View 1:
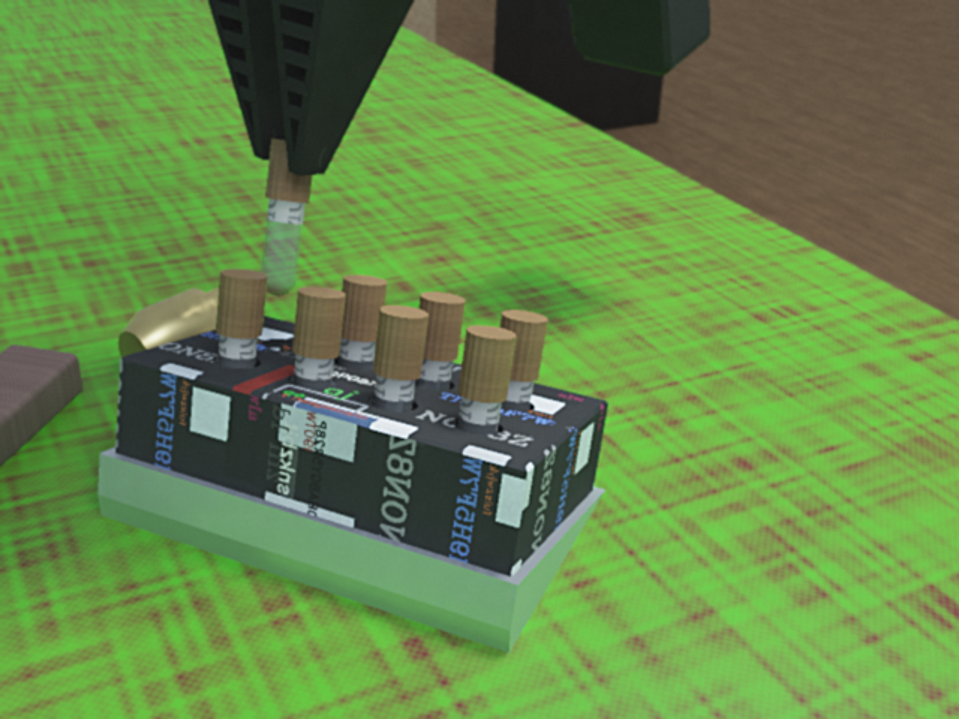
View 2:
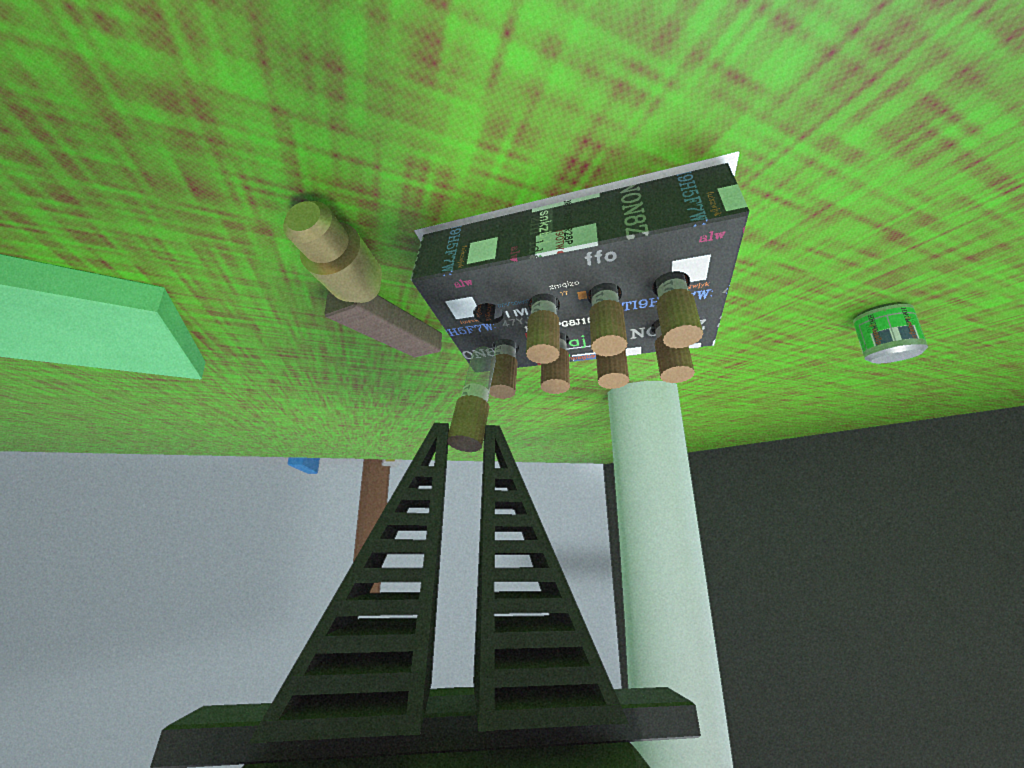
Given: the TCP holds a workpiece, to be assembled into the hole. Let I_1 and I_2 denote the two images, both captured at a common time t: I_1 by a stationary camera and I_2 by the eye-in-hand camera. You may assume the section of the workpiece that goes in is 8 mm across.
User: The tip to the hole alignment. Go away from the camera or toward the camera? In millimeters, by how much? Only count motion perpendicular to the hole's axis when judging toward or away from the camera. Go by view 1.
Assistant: Away, 2.5 mm
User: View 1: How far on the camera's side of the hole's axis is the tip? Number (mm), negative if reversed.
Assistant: 2.5
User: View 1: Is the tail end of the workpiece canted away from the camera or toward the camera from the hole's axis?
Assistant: Away
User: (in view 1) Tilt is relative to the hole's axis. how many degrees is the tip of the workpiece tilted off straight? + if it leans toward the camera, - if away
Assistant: +6.1°
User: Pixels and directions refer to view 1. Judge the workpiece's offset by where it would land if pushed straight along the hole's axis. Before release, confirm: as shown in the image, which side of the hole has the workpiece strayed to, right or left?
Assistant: Left
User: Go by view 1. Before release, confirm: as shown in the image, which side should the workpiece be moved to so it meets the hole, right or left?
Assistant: Right
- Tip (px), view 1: (276, 295)
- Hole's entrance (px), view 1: (283, 344)
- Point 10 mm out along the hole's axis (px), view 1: (287, 303)
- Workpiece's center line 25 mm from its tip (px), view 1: (288, 186)
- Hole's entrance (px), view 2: (488, 314)
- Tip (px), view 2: (485, 349)
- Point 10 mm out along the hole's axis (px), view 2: (485, 337)
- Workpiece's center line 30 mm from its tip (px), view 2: (467, 428)
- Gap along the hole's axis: 12.4 mm
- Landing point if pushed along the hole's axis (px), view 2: (489, 321)
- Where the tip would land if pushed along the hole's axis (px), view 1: (271, 346)
